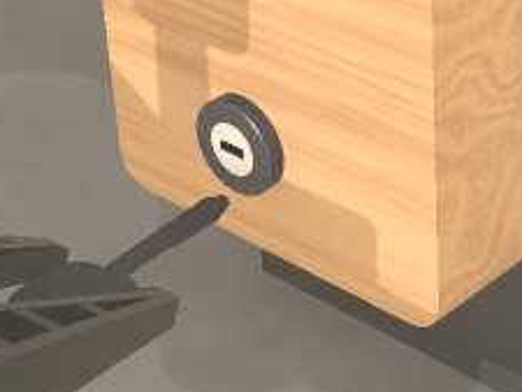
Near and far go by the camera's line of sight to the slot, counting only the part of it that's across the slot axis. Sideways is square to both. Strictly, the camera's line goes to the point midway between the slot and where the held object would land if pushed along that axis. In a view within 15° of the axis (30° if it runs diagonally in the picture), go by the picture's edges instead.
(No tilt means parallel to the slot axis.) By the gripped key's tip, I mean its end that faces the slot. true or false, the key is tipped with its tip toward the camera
false

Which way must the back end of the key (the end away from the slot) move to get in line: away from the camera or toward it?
Away from the camera

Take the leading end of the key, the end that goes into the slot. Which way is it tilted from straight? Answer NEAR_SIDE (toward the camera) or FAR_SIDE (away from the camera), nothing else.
FAR_SIDE

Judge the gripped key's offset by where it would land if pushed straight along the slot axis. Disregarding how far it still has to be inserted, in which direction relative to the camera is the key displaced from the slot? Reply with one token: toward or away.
away

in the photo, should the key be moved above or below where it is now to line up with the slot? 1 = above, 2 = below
1

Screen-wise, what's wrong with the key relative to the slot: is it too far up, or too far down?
It's too far down on the screen.

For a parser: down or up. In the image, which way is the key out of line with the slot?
down

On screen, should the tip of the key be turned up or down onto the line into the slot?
down

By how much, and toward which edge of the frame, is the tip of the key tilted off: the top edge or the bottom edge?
4° toward the top edge
